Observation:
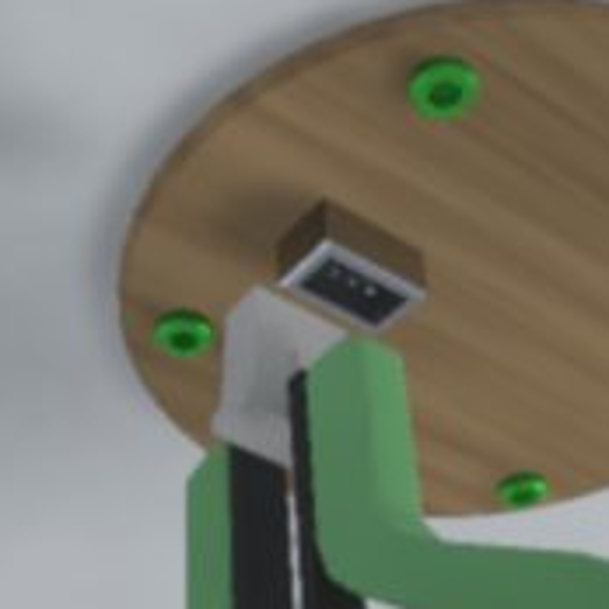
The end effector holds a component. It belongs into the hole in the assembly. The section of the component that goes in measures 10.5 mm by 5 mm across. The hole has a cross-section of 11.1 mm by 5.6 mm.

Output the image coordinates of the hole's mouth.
[353, 292]
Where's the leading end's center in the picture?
[286, 321]
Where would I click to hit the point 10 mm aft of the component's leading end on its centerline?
[286, 401]
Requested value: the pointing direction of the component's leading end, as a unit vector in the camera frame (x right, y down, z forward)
[0.04, -0.70, 0.71]
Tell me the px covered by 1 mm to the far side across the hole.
6.4
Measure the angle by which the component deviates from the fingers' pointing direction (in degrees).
4
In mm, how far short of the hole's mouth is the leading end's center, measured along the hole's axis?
11.1 mm
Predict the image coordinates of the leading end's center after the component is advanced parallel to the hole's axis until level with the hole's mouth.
[283, 239]
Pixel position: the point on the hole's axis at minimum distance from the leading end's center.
[360, 373]
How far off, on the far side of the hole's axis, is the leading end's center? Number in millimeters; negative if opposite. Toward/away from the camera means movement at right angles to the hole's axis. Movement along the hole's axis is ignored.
-8.5
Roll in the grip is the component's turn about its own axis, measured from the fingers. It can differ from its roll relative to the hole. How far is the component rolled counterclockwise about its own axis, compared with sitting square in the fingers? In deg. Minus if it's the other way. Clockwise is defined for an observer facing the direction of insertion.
0
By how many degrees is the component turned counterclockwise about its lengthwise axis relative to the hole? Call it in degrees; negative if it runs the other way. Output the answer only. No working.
1
